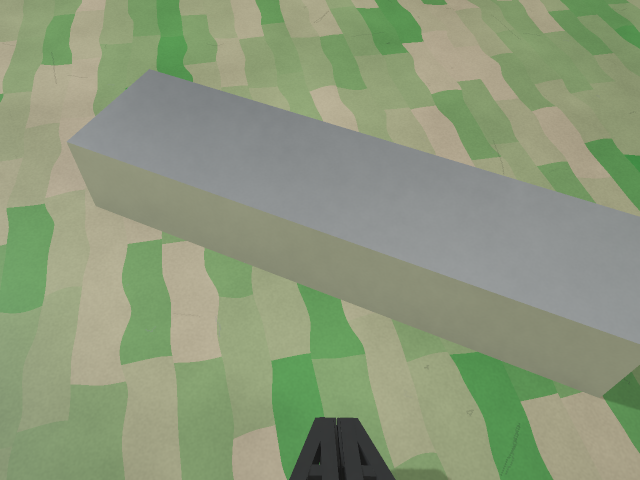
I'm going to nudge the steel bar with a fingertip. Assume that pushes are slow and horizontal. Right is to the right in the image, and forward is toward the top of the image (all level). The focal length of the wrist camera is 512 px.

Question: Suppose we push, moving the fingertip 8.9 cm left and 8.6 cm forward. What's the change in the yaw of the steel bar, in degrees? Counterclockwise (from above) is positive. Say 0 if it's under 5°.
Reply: 0

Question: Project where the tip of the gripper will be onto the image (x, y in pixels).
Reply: (58, 157)

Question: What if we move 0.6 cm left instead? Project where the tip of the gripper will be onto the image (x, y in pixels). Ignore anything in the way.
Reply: (311, 425)
